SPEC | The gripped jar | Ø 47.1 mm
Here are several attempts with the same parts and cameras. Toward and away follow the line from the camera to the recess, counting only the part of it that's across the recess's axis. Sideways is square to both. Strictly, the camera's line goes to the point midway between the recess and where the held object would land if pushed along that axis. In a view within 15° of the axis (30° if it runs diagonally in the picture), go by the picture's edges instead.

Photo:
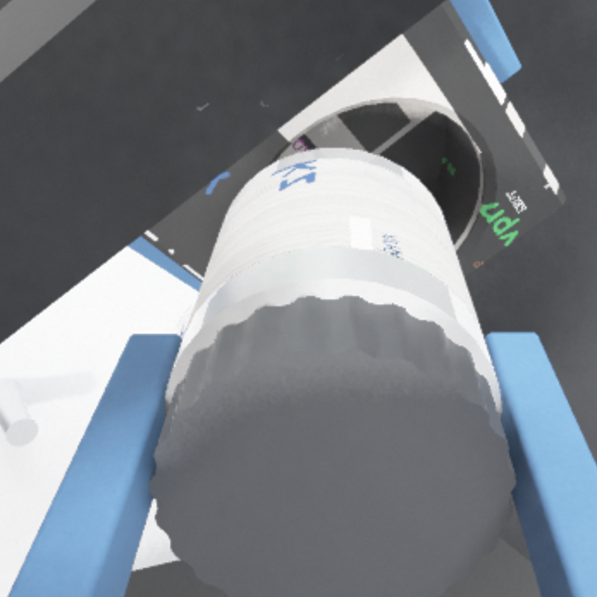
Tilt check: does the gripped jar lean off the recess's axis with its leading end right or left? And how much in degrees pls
10° right
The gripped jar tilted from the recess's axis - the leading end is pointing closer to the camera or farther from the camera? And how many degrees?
18° farther
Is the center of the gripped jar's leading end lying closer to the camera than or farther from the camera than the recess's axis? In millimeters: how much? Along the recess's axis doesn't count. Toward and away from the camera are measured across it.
5 mm closer
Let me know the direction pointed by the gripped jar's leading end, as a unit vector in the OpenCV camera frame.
[-0.01, -0.46, 0.89]

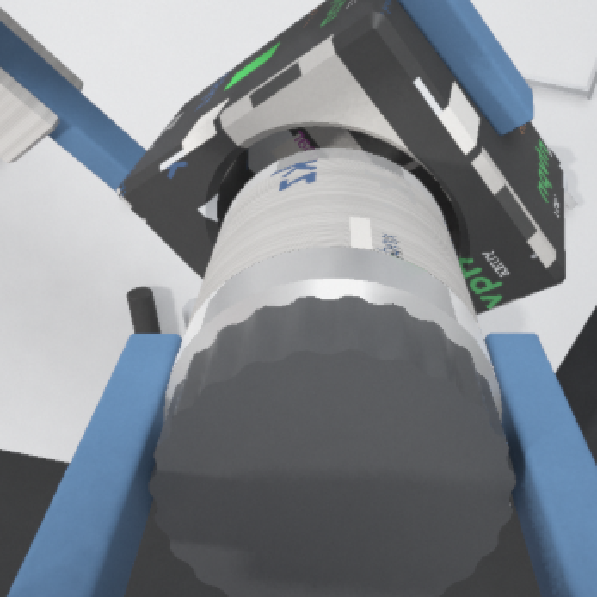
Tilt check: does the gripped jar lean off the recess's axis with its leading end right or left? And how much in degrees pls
8° left
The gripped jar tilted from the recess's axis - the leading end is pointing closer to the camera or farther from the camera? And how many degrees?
16° farther
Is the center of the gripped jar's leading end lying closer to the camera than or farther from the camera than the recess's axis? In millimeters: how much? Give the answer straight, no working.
3 mm closer
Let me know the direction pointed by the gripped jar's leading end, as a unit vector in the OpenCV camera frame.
[-0.01, -0.46, 0.89]

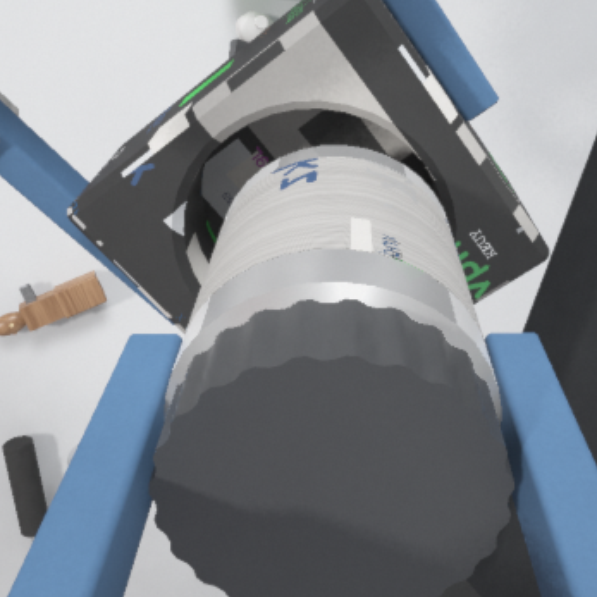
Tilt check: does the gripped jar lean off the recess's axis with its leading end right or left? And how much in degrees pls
0°
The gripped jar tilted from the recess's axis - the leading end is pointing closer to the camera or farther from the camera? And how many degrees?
1° closer
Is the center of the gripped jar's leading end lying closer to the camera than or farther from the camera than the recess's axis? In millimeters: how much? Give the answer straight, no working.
2 mm farther
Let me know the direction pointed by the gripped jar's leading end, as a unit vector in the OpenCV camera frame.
[0.00, -0.47, 0.88]

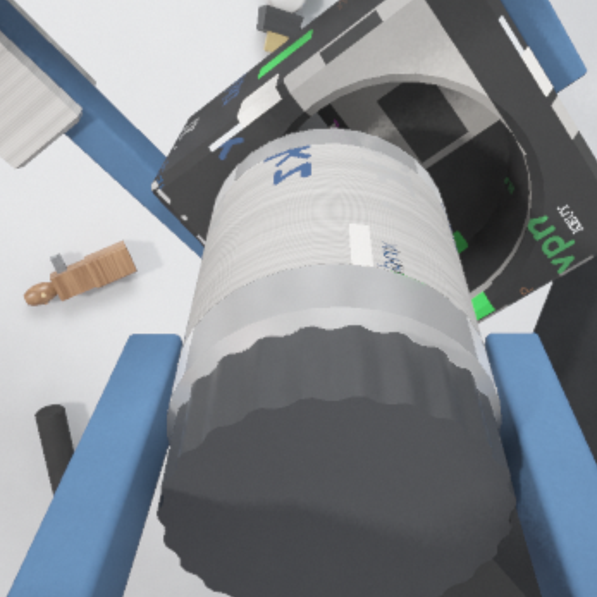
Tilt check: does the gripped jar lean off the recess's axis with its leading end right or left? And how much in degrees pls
1° left
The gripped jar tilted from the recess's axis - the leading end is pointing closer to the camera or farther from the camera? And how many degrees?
5° closer
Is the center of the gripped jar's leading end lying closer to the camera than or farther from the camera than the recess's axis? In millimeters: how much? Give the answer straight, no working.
1 mm farther
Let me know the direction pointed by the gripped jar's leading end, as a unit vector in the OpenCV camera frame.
[-0.03, -0.58, 0.82]

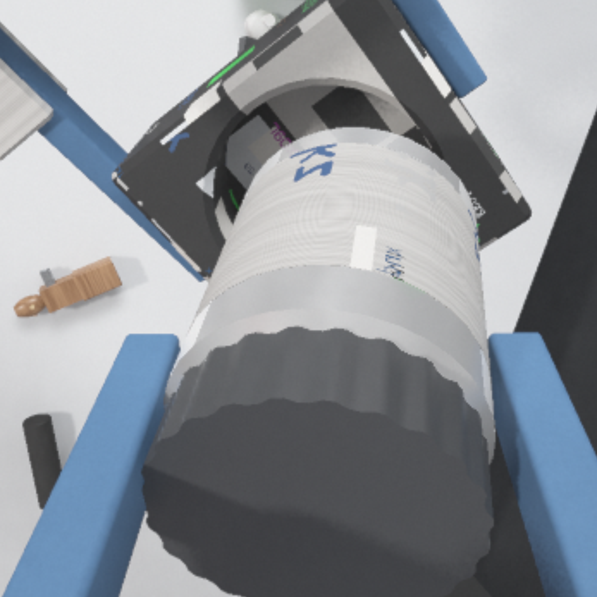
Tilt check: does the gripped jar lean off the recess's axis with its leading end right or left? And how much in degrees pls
6° right
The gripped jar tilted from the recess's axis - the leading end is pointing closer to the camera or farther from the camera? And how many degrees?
9° closer
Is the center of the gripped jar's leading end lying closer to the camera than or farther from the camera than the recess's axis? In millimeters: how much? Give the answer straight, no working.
4 mm closer
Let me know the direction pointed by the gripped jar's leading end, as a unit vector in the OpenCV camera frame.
[0.10, -0.58, 0.81]

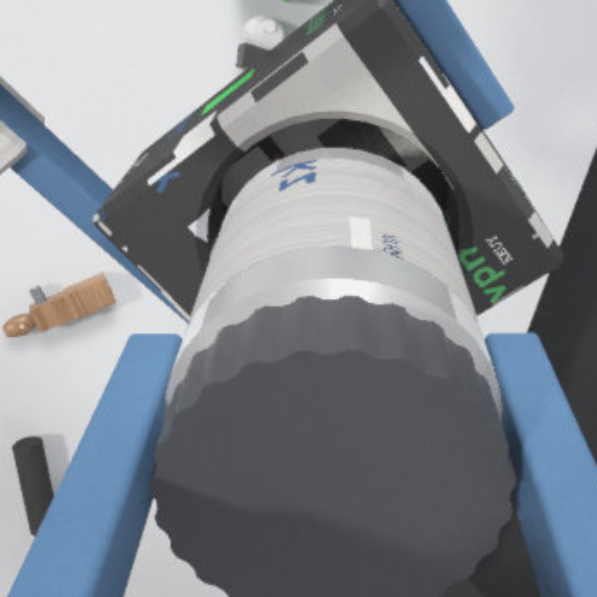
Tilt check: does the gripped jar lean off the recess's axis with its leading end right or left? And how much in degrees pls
0°
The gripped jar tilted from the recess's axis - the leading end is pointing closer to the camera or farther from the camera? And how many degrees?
0°
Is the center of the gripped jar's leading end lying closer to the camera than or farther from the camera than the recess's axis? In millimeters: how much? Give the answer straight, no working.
0 mm
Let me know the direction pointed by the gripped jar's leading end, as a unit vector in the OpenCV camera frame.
[-0.01, -0.46, 0.89]
